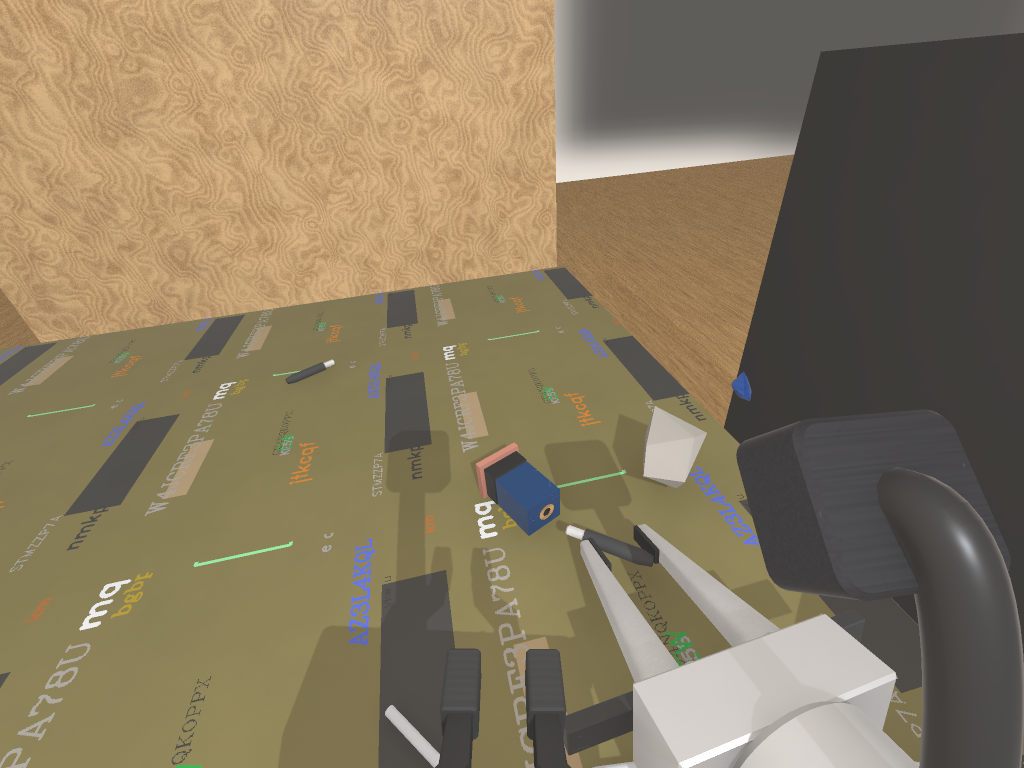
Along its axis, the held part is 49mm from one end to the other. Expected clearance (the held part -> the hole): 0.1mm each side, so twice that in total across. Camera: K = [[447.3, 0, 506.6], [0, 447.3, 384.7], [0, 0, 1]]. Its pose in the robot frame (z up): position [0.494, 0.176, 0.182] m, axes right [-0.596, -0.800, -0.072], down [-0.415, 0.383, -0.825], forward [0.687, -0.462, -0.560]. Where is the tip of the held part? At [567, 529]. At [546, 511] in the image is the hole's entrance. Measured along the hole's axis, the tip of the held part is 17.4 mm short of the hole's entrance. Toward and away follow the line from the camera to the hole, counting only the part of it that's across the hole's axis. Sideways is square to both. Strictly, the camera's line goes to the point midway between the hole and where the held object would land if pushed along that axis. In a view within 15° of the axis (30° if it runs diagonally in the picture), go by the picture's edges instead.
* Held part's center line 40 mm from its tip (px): [636, 555]
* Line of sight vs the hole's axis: 60°
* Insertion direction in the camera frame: [-0.60, -0.41, 0.69]
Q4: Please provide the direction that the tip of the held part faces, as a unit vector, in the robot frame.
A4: [0.91, 0.40, -0.03]
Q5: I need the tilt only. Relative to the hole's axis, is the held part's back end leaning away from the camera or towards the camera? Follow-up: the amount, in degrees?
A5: Away, 10°
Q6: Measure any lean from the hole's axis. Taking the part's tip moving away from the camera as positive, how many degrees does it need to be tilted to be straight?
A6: 10°
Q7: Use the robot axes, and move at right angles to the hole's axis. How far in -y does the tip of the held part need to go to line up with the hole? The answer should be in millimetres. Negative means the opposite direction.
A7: -0.2
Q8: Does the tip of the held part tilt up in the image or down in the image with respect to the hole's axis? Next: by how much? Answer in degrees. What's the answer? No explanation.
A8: Down, 22°
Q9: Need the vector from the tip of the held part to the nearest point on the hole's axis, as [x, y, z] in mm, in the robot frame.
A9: [0.0, 0.2, -0.8]
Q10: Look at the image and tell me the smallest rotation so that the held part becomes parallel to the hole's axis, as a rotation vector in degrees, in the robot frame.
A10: [0, -2, -24]
